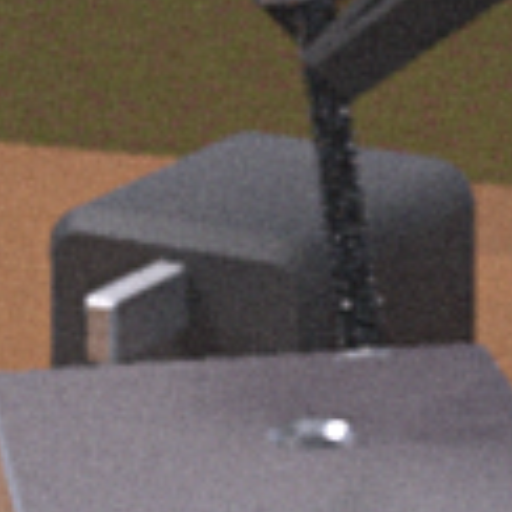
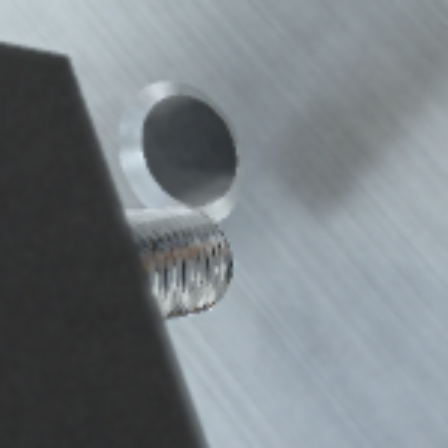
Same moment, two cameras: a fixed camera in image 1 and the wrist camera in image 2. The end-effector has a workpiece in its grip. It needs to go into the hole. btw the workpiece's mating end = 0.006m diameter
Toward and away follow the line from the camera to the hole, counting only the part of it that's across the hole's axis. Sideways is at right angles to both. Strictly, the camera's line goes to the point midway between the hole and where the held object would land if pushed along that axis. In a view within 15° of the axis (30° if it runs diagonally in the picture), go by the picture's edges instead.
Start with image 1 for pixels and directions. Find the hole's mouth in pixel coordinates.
(310, 435)
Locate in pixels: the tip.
(363, 356)
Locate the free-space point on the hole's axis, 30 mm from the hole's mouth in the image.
(310, 167)
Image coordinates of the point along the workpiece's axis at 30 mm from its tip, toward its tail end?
(326, 82)
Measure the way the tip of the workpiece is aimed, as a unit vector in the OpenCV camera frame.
[0.14, 0.98, -0.13]
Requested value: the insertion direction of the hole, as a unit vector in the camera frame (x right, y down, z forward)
[-0.01, 0.98, 0.18]
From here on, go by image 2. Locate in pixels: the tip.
(188, 260)
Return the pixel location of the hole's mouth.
(179, 154)
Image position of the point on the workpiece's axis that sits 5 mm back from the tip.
(157, 264)
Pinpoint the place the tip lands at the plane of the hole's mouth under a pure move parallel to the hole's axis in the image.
(252, 219)
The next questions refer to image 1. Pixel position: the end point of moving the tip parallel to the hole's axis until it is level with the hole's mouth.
(363, 427)
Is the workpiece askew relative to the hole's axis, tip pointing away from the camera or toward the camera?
toward
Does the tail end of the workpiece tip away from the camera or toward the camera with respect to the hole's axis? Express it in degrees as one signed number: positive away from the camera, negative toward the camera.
18
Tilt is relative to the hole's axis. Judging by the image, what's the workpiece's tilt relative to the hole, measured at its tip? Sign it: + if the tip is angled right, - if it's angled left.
8°
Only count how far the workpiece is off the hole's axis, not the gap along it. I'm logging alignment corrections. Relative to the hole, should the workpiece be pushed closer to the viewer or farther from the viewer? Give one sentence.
It should be pushed closer to the viewer.
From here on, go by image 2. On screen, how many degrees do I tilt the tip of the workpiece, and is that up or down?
9°, up
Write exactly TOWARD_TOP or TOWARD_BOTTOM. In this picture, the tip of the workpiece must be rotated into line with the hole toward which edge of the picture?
TOWARD_TOP
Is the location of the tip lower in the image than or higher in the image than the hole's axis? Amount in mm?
lower, 5.6 mm
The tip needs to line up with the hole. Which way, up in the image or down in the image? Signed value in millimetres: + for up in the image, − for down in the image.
5.6
